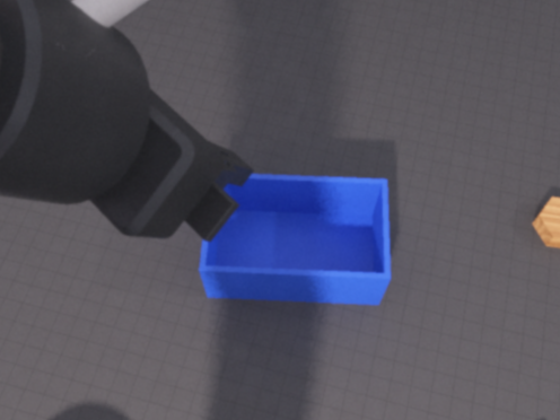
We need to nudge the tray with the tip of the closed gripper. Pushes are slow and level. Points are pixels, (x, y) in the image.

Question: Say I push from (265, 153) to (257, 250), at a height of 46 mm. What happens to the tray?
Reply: It slides, and turns counterclockwise by about 45° (seen from above).

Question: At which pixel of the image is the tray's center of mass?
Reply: (295, 242)
